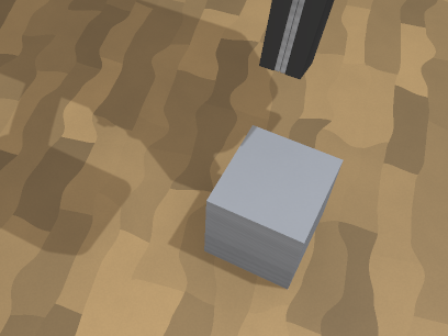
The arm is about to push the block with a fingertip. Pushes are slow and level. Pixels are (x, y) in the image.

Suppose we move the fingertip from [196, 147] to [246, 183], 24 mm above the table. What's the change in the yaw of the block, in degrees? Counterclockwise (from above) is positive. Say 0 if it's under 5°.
0
